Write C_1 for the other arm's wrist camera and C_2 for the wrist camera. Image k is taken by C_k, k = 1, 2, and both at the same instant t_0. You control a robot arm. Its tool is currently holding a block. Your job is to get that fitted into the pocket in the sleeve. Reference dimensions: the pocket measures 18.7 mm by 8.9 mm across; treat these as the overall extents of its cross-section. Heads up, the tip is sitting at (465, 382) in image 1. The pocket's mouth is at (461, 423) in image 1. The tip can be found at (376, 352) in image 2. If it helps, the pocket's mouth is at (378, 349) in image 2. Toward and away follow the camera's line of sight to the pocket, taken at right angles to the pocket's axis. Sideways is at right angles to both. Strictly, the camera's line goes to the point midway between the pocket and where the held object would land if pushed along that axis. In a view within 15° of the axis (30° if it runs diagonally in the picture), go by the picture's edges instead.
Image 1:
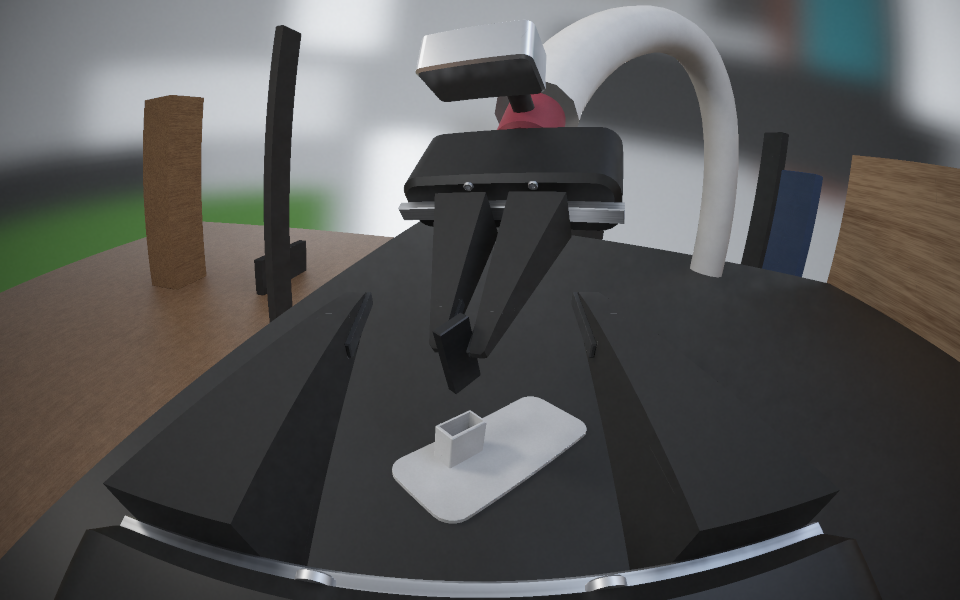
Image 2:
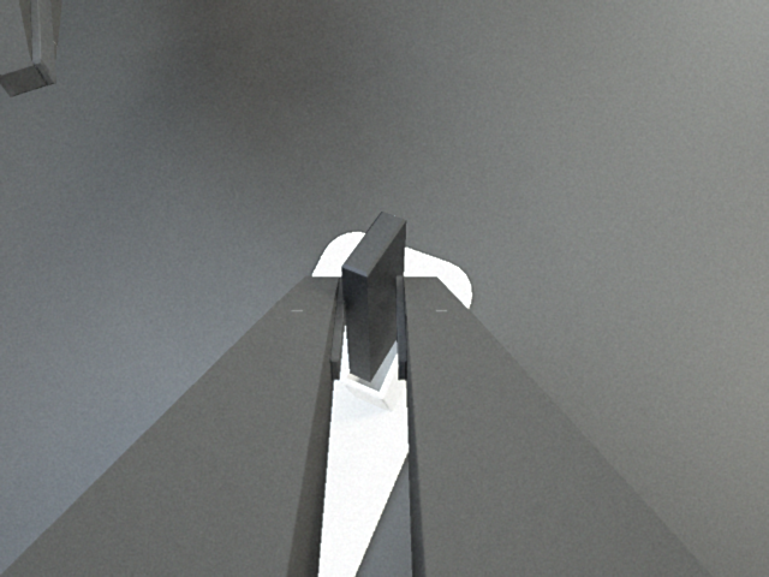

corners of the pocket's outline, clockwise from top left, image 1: (439, 426), (469, 411), (483, 420), (452, 436)
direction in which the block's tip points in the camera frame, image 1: [0.14, 0.81, 0.56]
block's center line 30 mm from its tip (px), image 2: (374, 255)
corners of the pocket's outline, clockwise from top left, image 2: (378, 308), (411, 321), (379, 392), (345, 378)
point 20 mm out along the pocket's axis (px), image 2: (364, 324)
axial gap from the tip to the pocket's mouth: 18.0 mm
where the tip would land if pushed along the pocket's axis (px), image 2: (388, 372)
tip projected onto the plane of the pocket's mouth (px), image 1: (461, 415)

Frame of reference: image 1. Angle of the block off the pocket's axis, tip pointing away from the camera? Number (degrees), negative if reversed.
15.3

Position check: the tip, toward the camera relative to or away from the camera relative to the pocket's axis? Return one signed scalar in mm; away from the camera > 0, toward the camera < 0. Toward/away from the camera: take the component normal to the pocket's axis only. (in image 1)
6.1

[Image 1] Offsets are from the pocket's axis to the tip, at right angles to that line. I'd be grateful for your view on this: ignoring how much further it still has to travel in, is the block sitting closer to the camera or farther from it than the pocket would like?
farther

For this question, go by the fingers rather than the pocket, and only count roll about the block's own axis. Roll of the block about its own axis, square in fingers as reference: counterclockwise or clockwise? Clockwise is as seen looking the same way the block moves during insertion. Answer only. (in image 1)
clockwise

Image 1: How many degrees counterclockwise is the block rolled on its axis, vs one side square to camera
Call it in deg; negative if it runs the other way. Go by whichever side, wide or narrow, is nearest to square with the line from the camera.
32.5

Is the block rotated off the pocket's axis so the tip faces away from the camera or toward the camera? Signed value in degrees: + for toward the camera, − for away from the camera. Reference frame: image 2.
12.7
